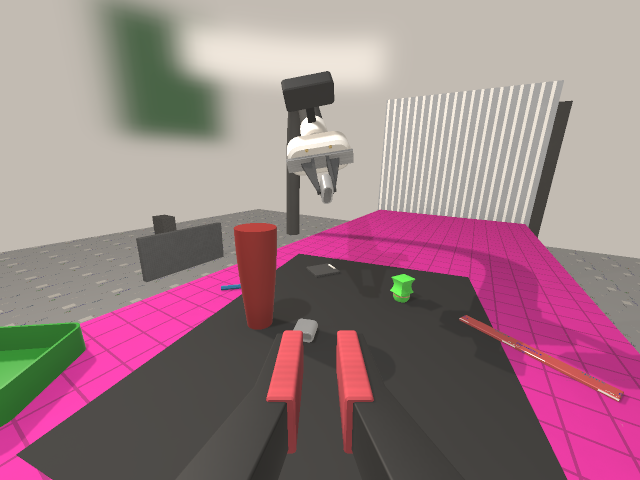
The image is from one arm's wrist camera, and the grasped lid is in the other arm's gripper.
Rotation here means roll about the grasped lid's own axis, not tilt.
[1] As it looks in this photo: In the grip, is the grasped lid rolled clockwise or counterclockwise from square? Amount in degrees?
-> 12° clockwise
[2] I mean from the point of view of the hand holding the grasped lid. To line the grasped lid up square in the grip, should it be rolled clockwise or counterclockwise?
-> Clockwise
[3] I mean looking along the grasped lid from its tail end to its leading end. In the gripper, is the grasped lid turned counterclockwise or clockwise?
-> Counterclockwise
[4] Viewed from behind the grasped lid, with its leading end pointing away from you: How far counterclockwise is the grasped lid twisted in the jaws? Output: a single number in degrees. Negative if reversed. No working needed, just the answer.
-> 12
